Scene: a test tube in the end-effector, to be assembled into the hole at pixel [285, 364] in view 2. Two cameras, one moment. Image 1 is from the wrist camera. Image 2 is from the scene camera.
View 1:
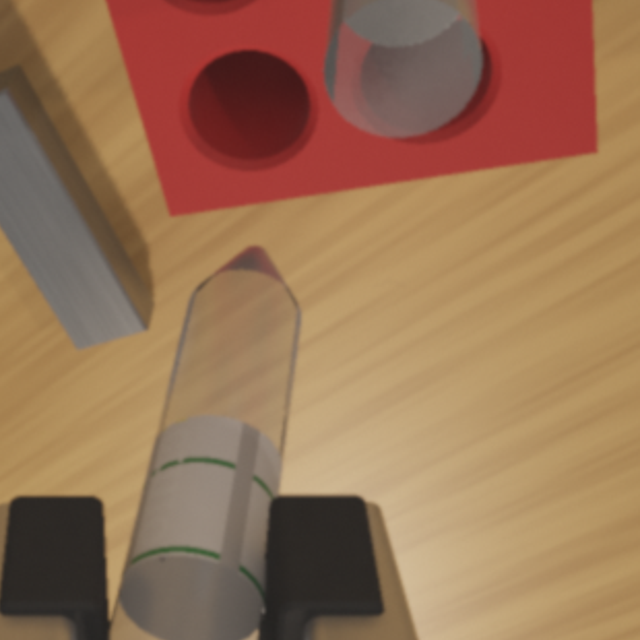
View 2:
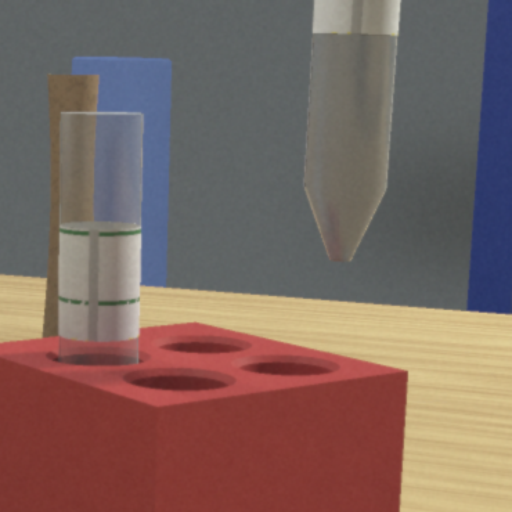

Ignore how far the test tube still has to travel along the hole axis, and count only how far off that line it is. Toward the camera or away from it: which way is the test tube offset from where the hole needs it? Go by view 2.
Away

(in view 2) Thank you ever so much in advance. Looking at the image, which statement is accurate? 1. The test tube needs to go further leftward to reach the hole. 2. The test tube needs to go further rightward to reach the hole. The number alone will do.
1

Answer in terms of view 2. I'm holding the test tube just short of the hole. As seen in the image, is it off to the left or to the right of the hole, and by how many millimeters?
To the right, 9.1 mm
